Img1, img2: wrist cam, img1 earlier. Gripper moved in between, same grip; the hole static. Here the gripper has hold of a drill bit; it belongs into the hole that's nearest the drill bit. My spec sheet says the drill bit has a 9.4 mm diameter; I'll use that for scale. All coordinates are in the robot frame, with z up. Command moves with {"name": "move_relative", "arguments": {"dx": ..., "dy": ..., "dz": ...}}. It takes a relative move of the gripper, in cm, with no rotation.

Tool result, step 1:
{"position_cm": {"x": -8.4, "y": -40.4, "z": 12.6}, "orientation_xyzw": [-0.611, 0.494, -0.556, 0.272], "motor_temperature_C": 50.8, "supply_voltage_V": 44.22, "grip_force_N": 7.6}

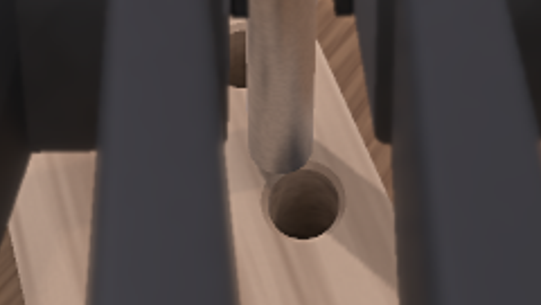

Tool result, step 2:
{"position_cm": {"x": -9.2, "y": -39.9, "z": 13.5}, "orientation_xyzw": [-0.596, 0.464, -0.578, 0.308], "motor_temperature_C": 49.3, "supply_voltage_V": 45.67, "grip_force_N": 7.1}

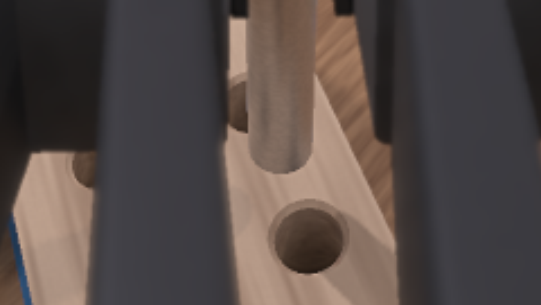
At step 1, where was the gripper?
{"x": -8.4, "y": -40.4, "z": 12.6}
